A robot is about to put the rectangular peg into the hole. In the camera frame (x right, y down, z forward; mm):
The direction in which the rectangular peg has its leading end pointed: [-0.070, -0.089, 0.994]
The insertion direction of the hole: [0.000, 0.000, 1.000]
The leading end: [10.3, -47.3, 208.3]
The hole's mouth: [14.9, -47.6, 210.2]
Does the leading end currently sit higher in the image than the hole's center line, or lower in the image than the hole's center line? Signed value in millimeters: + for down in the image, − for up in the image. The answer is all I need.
0.3
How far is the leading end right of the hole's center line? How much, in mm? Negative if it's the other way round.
-4.6
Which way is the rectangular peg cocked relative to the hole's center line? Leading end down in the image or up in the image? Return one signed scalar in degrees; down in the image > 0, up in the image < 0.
-5
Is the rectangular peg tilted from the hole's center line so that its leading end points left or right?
left
